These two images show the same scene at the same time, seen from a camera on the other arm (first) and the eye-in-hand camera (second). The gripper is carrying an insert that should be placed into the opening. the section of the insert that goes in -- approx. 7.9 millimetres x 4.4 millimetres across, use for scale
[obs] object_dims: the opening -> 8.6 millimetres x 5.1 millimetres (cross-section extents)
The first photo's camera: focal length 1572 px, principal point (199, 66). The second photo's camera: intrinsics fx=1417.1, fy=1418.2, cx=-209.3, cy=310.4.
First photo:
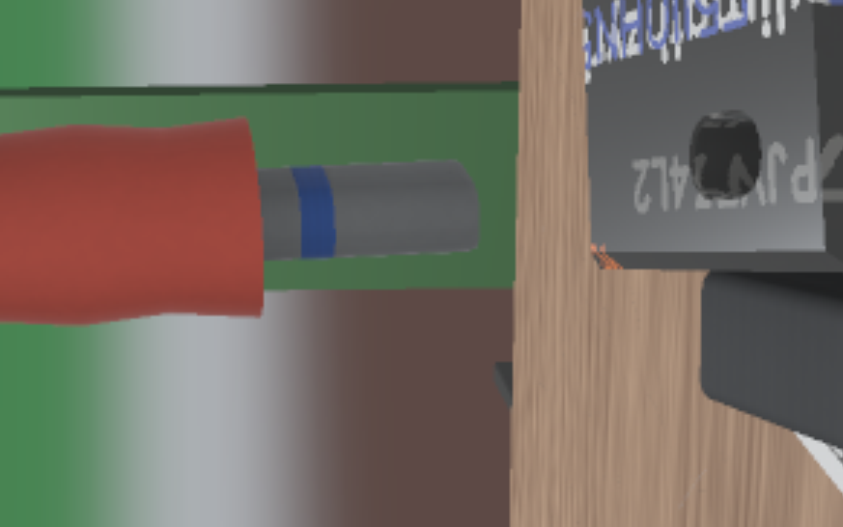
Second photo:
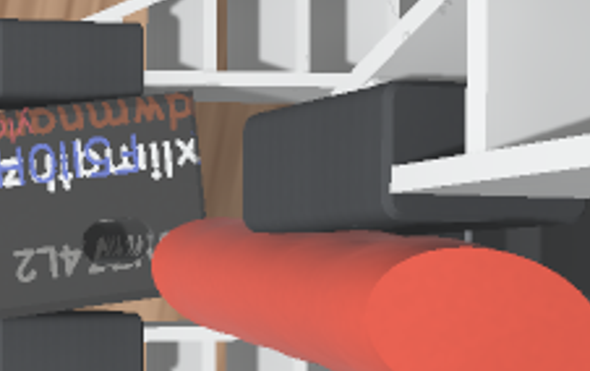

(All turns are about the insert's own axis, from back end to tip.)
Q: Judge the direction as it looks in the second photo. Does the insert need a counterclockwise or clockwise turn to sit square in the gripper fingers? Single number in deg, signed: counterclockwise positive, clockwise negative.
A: 14
